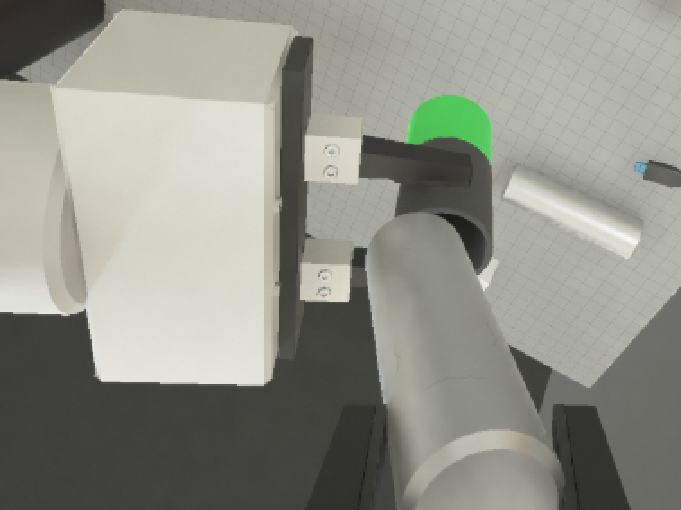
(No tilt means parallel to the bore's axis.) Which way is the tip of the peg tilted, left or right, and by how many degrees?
Left, 10 degrees
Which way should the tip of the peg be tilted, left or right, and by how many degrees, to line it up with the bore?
Right, 10 degrees
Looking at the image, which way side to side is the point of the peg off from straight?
Left
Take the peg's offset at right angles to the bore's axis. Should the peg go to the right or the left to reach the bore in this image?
The right
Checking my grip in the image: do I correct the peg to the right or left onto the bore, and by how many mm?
Right, 8.1 mm
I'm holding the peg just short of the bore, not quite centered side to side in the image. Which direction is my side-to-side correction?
Rightward.
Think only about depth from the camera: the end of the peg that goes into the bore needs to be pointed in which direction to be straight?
Toward the camera
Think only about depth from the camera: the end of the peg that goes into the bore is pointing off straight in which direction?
Away from the camera
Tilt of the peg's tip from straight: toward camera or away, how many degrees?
Away, 18°
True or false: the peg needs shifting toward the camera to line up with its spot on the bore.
False
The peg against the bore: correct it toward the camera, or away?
away
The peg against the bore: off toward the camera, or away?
toward the camera
